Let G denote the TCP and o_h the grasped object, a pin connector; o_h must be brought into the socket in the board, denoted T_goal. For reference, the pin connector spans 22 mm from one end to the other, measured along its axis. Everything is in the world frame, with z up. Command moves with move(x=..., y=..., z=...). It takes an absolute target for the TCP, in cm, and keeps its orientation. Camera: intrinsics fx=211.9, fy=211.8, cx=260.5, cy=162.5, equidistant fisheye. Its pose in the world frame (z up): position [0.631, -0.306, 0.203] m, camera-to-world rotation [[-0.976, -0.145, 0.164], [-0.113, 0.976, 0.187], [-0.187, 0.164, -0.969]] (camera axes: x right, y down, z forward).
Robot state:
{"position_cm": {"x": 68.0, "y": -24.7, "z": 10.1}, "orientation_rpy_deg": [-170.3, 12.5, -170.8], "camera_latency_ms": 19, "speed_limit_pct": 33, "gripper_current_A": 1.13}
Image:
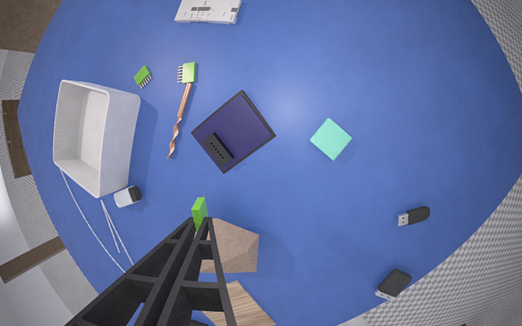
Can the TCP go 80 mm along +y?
move(x=68.0, y=-16.7, z=10.1)
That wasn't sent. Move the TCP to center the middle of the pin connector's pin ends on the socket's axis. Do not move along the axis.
move(x=69.5, y=-26.4, z=10.5)
